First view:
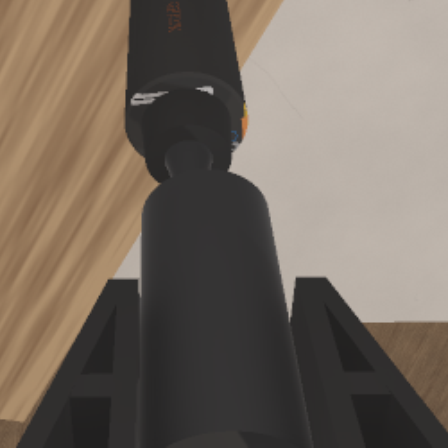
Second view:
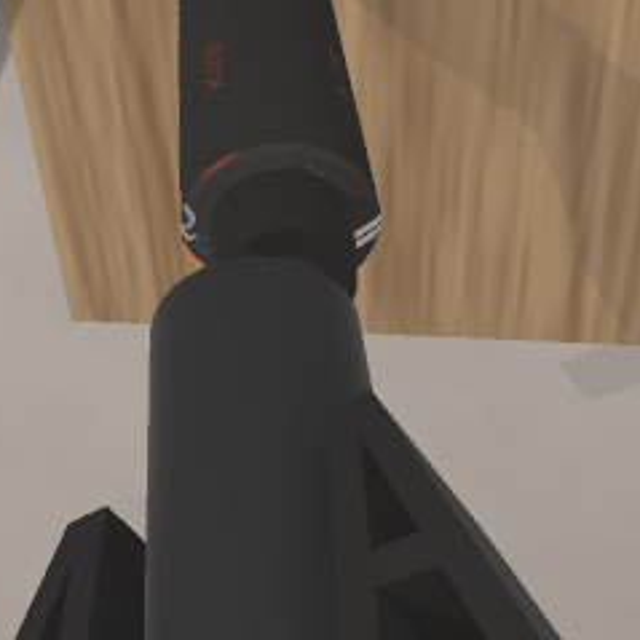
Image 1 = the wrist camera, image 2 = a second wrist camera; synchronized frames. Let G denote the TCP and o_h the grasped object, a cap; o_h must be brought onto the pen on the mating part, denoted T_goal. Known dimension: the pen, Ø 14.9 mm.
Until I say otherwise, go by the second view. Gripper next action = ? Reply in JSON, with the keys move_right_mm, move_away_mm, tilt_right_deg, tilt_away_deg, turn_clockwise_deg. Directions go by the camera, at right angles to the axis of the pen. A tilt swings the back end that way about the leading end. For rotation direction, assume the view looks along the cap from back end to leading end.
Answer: {"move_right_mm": 3.5, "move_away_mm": 2.3, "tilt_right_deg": 0, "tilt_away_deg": 0, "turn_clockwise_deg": 0}
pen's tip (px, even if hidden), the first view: [190, 184]
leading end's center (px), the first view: [205, 216]
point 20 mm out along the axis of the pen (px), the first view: [197, 295]
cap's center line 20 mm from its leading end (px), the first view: [215, 334]
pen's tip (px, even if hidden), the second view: [293, 326]
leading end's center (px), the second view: [254, 334]
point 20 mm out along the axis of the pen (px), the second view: [315, 512]
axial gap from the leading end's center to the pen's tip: 2.9 mm
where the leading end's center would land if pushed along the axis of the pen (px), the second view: [252, 311]
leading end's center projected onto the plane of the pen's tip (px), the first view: [203, 202]
